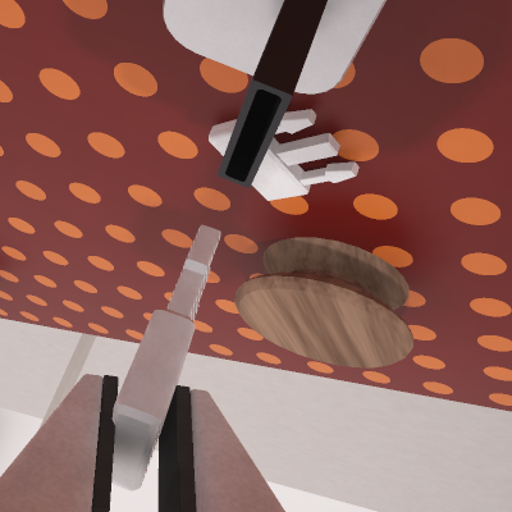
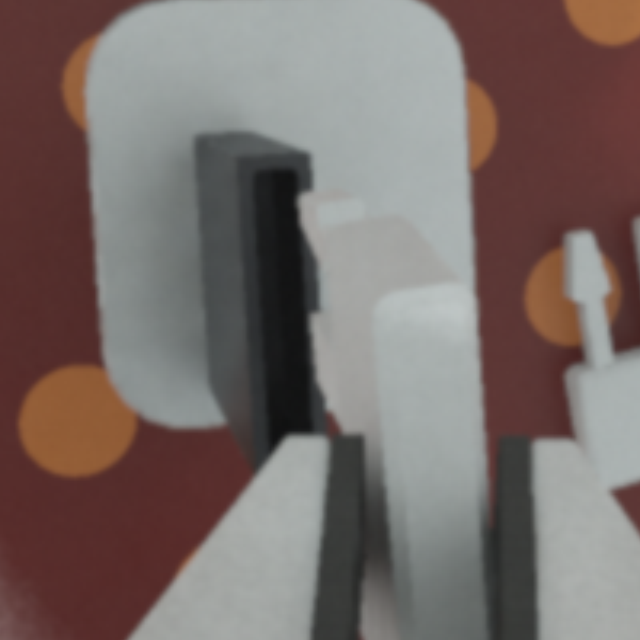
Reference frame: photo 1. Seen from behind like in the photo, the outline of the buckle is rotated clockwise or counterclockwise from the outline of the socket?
counterclockwise
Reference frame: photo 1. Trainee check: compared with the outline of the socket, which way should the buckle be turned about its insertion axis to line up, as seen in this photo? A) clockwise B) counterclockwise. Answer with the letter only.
A
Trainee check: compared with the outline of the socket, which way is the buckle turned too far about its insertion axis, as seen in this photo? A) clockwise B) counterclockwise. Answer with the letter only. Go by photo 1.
B
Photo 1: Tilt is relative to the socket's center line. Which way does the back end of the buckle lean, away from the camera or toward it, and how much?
Toward the camera, 10.3 degrees.
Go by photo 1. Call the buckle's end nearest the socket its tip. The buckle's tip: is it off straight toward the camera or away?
Away, by 10.3°.
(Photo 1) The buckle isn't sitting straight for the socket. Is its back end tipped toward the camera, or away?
Toward
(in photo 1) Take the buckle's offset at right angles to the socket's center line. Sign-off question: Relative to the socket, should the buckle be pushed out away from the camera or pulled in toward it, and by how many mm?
In toward the camera, 2.9 mm
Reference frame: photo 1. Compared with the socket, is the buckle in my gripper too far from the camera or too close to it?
It's too far from the camera.
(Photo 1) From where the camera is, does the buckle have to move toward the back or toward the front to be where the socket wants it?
front
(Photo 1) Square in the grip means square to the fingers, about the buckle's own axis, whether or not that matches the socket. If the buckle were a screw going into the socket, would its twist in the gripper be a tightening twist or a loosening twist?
It would be a loosening twist of 5.9 degrees.
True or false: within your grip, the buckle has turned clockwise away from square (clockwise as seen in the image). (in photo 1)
False
